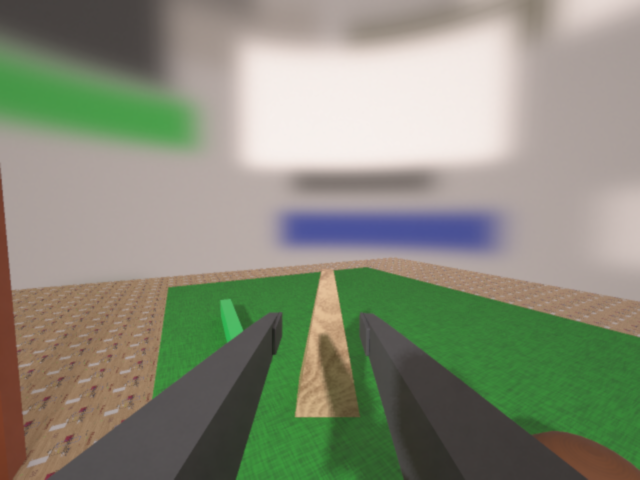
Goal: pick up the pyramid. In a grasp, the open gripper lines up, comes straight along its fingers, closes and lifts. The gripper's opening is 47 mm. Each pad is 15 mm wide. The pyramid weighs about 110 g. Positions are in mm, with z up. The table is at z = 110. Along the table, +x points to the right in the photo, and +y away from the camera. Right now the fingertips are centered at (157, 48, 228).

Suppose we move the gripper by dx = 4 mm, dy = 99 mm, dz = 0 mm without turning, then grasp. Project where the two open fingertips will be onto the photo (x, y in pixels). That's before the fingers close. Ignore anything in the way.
(301, 283) and (348, 284)

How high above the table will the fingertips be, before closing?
118 mm

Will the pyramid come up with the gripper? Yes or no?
Yes

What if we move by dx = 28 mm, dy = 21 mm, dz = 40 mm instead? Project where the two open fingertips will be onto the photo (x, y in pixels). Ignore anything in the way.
(328, 254) and (397, 254)

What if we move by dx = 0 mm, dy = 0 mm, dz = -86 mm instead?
(283, 454) and (357, 455)
